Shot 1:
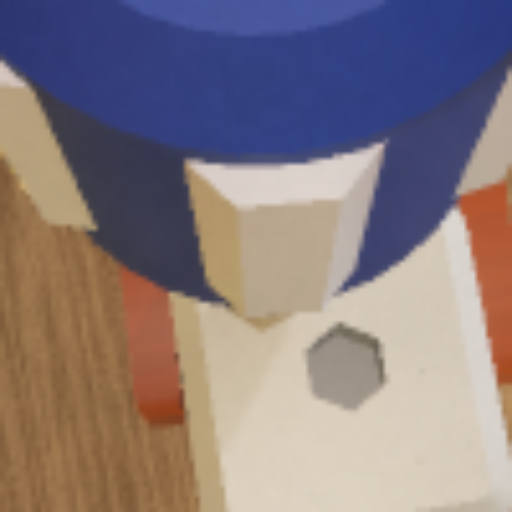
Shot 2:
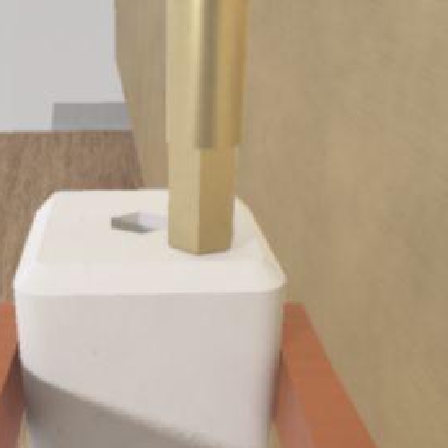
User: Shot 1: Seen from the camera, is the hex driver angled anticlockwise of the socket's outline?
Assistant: No

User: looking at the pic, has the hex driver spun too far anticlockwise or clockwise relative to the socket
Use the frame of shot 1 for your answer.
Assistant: clockwise

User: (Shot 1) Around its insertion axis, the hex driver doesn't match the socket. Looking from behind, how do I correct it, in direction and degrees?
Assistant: Counter-clockwise by 11.5°

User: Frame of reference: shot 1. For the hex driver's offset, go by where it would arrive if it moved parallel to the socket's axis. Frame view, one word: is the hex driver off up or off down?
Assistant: up

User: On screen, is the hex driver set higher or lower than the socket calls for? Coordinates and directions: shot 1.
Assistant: higher

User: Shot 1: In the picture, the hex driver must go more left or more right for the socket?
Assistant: More right
